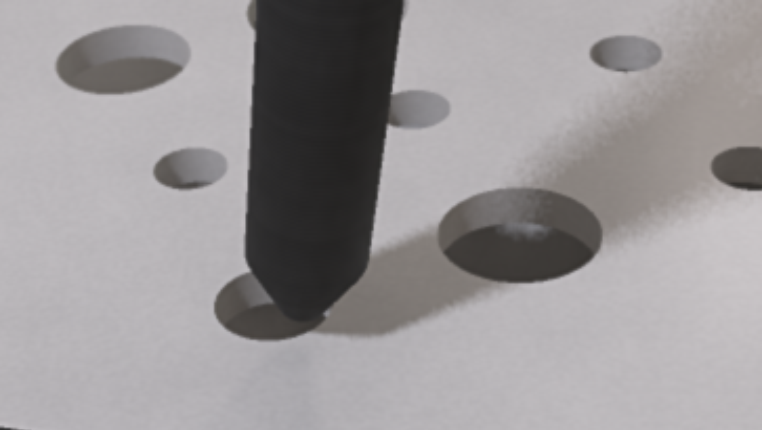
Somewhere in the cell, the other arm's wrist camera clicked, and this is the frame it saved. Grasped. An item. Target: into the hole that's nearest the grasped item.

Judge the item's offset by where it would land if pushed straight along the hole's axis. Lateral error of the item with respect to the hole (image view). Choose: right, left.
Right
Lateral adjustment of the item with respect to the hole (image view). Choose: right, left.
Left
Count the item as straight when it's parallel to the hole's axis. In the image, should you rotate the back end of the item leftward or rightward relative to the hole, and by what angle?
Leftward, 6°
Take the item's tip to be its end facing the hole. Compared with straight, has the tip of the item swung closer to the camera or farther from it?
farther
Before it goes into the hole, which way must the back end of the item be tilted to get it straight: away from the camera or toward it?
The back end must be tilted 9° away from the camera.
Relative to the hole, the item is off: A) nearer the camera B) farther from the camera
A
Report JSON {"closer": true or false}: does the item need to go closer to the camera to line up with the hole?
{"closer": false}
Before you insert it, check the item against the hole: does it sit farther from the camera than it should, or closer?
Closer
